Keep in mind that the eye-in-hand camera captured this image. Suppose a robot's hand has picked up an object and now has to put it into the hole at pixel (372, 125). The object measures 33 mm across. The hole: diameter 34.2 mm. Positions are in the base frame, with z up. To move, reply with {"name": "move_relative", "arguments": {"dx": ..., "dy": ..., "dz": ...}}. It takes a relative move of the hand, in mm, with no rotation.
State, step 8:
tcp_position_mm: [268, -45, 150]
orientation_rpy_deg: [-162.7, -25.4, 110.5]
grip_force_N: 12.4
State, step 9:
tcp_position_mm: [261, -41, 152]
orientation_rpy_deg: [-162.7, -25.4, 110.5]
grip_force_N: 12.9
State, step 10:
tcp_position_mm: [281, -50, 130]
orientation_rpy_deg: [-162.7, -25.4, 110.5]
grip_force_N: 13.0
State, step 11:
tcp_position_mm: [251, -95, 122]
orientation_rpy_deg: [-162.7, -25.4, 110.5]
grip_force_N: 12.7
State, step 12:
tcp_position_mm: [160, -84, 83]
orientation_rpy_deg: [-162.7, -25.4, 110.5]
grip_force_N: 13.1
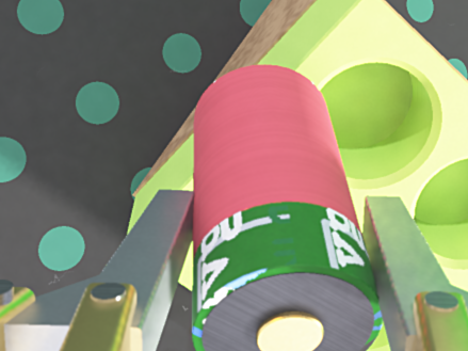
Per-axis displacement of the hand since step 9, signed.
[-101, -43, -69]

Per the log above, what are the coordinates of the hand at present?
[160, -84, 83]
